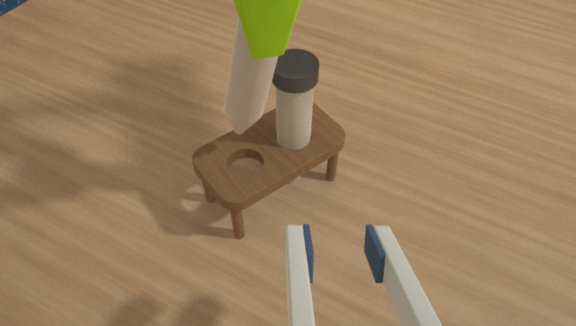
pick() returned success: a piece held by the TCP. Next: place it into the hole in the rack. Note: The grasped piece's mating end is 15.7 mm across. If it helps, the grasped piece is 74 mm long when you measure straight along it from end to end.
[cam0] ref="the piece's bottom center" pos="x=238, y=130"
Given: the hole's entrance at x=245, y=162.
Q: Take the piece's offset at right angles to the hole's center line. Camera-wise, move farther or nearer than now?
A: Nearer
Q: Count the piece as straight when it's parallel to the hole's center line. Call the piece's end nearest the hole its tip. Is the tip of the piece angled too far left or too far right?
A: Too far left
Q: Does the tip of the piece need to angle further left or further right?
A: Further right
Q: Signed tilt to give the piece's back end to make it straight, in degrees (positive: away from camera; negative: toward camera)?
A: +5°
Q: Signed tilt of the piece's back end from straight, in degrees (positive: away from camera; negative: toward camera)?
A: -5°
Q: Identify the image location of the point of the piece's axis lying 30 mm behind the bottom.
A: x=249, y=79
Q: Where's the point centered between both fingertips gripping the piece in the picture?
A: x=258, y=31
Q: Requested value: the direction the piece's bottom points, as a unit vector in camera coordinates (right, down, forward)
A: [-0.23, 0.58, 0.78]
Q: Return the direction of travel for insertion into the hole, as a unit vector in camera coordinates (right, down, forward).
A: [-0.01, 0.64, 0.77]
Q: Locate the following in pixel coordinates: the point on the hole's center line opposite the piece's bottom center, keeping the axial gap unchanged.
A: x=242, y=141
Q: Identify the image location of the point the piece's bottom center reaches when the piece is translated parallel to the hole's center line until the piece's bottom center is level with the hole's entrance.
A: x=241, y=151
